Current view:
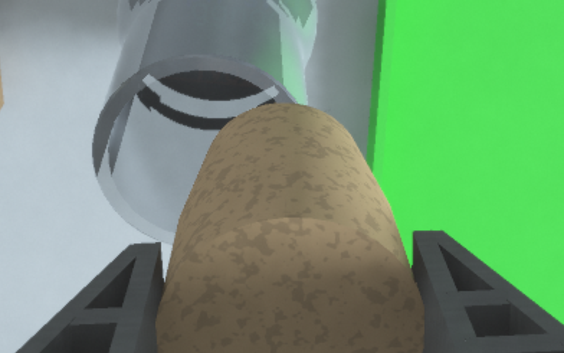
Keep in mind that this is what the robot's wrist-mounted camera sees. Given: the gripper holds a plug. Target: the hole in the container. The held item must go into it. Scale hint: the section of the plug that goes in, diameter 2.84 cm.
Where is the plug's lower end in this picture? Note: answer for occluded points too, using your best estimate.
(283, 174)
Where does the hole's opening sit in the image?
(202, 156)
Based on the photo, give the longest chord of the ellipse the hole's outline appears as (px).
188 px
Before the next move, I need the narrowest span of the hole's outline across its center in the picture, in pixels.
166 px
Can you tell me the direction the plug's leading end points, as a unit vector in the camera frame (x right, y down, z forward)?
[-0.05, -0.32, 0.95]
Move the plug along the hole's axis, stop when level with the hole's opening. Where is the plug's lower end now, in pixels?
(281, 140)
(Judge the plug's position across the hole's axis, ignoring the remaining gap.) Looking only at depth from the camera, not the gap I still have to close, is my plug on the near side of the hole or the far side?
It's on the near side.
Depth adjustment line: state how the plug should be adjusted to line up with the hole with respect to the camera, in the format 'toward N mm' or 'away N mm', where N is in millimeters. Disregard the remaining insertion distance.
away 3 mm
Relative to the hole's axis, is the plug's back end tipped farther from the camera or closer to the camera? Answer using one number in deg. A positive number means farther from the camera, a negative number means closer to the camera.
0.0
